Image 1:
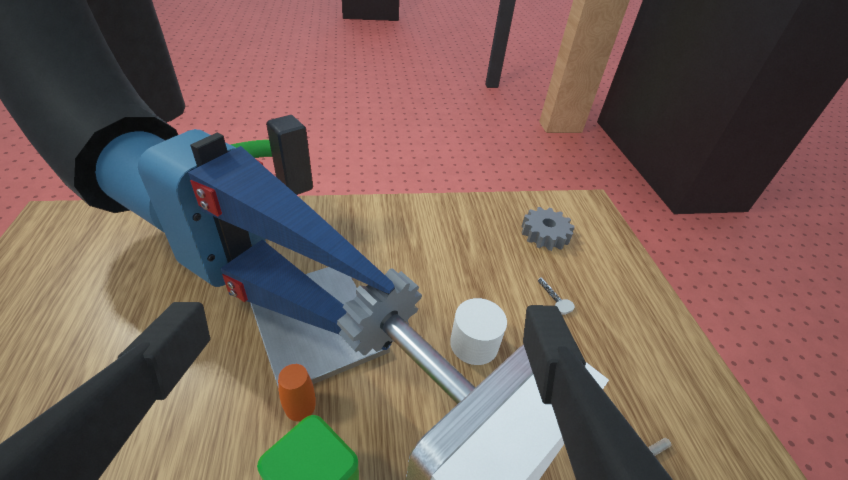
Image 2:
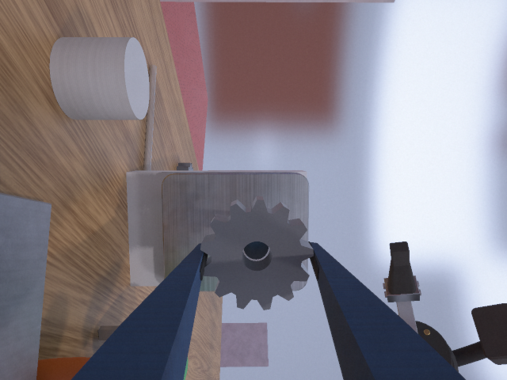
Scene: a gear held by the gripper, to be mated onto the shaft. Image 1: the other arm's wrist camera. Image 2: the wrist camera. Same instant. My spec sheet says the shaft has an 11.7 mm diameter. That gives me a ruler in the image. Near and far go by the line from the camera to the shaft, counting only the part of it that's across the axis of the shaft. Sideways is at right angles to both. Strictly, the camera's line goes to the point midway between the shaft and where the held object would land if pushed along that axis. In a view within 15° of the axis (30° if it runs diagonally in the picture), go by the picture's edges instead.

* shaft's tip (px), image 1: (391, 322)
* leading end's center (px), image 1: (389, 320)
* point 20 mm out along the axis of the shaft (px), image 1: (367, 300)
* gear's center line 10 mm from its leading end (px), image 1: (377, 308)
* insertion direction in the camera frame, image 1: [0.69, 0.54, -0.49]
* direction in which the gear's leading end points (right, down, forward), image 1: [0.69, 0.54, -0.49]
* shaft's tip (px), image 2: (256, 247)
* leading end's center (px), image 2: (256, 247)
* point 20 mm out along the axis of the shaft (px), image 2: (257, 260)
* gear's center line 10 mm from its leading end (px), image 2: (256, 253)
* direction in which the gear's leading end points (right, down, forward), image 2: [-0.01, -0.10, 0.99]
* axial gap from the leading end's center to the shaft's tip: 2 mm
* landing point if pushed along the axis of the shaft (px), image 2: (256, 246)
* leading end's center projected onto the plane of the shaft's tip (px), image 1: (391, 322)

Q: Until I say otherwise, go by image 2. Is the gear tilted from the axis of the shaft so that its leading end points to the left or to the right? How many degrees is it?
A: 0 degrees
